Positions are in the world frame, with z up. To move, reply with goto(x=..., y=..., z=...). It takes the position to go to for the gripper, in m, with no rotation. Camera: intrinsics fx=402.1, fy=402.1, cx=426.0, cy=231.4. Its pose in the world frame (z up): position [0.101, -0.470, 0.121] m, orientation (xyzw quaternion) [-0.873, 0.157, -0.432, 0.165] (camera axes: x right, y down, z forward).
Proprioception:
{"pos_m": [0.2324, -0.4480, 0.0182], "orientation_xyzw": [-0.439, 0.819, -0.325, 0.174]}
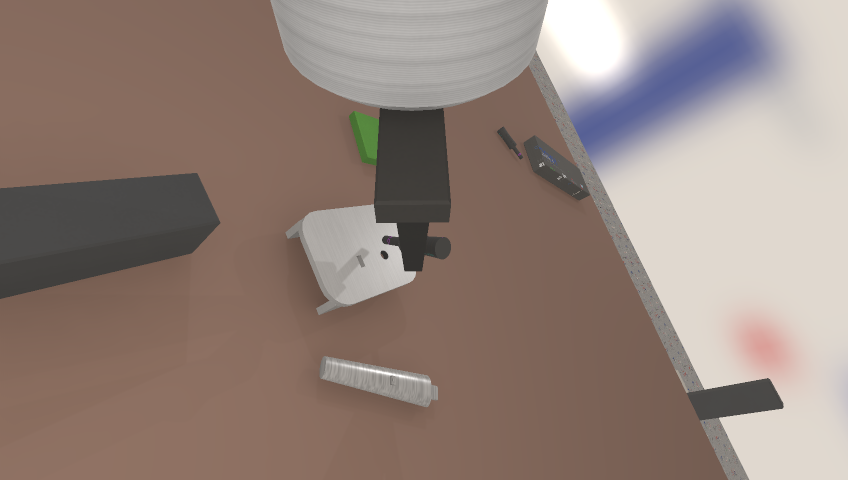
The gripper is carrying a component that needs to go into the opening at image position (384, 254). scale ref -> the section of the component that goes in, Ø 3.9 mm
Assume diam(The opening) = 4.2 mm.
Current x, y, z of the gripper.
[0.2324, -0.4480, 0.0182]
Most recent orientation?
[-0.439, 0.819, -0.325, 0.174]
